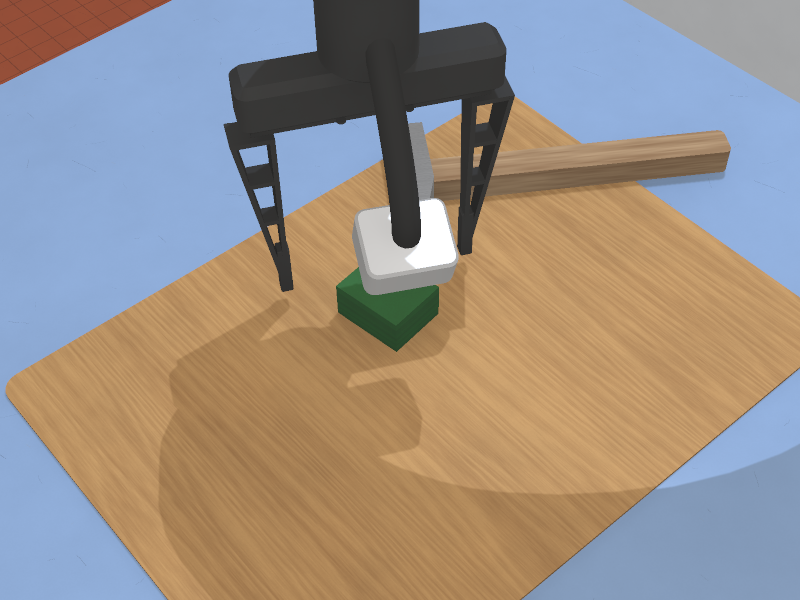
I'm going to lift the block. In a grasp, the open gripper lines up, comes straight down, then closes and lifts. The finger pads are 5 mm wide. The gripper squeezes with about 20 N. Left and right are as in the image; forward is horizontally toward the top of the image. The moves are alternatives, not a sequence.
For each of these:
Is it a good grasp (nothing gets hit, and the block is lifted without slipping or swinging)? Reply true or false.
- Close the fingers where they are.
false
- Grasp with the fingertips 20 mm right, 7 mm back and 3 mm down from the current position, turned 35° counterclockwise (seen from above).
true
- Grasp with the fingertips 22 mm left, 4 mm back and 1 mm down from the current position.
false
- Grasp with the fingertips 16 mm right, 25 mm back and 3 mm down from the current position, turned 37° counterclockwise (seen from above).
true
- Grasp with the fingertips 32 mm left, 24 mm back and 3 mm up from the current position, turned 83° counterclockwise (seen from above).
false
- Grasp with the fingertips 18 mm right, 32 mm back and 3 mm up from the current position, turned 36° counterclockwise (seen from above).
true
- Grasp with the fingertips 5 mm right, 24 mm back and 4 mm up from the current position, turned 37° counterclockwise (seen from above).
true
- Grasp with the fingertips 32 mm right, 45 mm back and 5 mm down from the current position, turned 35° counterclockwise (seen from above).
false
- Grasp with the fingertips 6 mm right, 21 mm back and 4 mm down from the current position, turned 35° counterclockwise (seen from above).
true
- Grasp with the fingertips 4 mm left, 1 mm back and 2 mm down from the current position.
false
